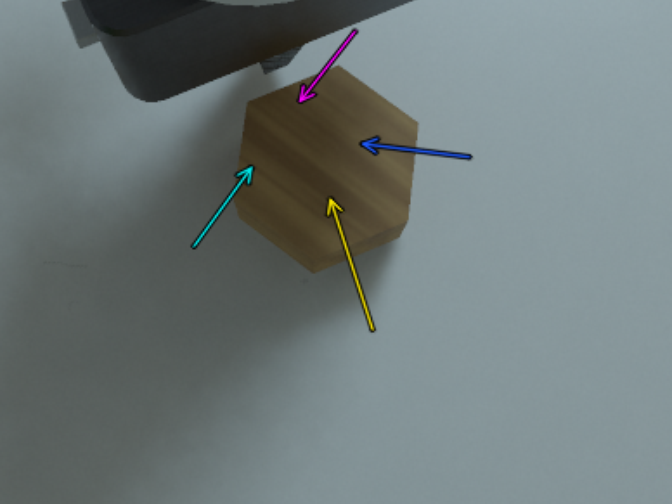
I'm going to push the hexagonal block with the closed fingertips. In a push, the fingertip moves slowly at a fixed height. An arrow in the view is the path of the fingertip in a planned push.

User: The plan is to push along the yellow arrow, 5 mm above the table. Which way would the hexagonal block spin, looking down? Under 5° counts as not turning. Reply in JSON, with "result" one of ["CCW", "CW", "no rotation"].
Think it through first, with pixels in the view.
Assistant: The push goes from [372, 330] to [330, 199].
In the view, it goes mostly up.
The center of mass is at [325, 172]. Projected to the push's height, it's at [325, 179].
The push's line passes through the center of mass.
Pushing up, through the center of mass, slides it with almost no turn.
Answer: {"result": "no rotation"}
